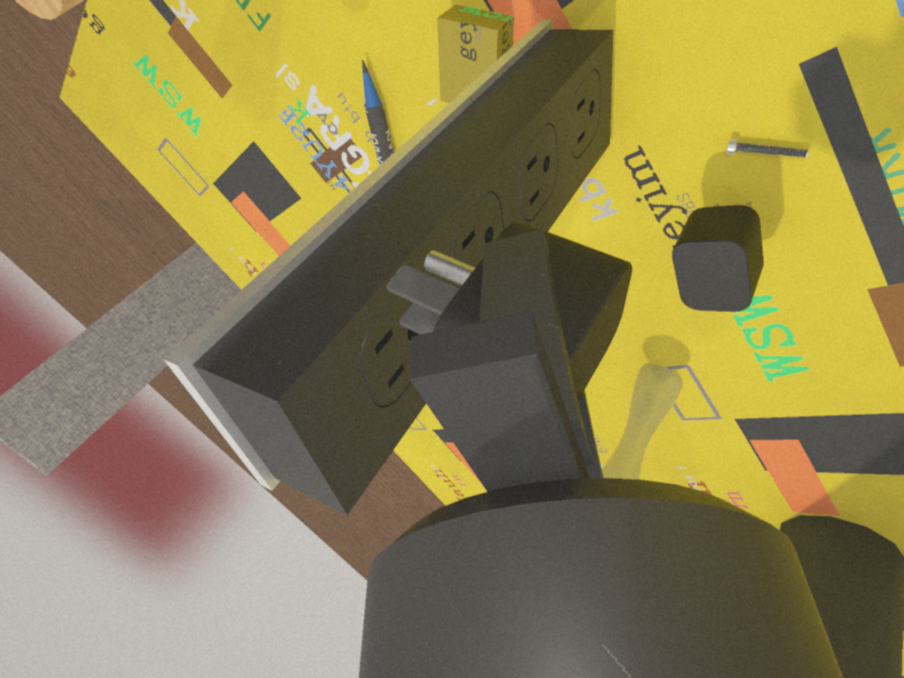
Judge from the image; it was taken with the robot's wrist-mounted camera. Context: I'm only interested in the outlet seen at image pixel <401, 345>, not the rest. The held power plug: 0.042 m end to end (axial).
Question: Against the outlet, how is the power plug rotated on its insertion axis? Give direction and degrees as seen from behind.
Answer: Anticlockwise 9°
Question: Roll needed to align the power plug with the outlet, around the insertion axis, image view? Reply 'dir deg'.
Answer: cw 9
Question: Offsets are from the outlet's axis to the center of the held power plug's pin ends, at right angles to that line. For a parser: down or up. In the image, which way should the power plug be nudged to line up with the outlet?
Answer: down
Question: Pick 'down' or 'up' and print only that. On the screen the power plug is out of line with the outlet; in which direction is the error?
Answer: up
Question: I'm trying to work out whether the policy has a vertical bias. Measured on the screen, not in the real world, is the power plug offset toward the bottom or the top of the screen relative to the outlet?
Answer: Top
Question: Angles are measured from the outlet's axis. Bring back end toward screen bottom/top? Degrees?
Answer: Toward screen top, 9°
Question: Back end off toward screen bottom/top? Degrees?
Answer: Toward screen bottom, 9°
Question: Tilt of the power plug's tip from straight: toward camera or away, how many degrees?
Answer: Toward, 5°
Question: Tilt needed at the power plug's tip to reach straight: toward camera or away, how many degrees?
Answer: Away, 5°
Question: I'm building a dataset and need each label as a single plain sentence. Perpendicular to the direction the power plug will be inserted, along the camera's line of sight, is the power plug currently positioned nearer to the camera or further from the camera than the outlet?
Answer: It is positioned nearer to the camera.
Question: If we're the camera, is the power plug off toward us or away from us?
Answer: toward us
